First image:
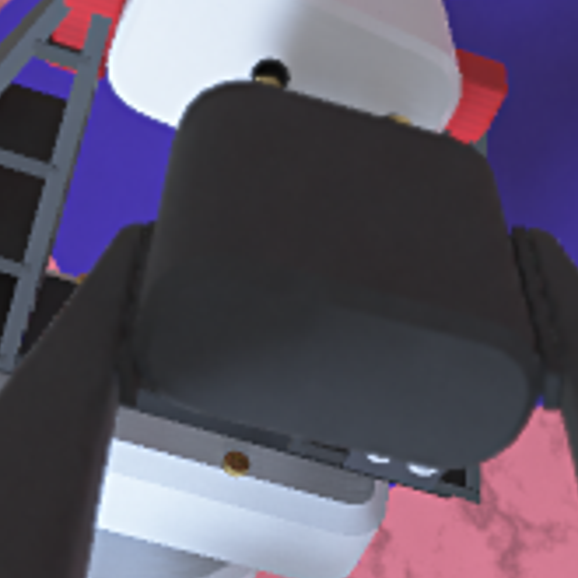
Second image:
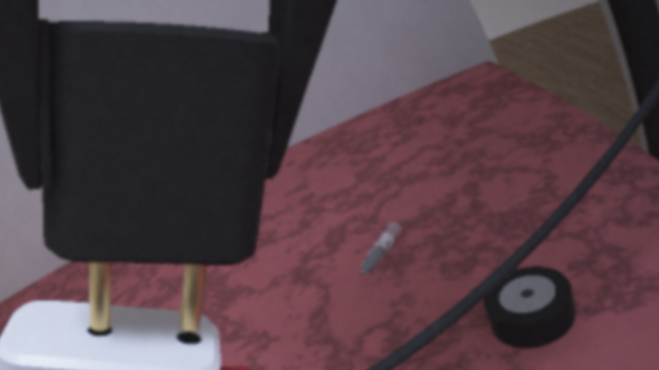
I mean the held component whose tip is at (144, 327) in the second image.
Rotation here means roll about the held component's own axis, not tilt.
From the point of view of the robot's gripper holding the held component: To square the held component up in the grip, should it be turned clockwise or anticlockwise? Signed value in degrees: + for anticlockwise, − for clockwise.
17
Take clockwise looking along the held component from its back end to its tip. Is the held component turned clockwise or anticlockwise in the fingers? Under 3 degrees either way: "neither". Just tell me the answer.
clockwise
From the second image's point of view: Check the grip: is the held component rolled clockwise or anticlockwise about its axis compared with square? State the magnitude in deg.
17 degrees clockwise
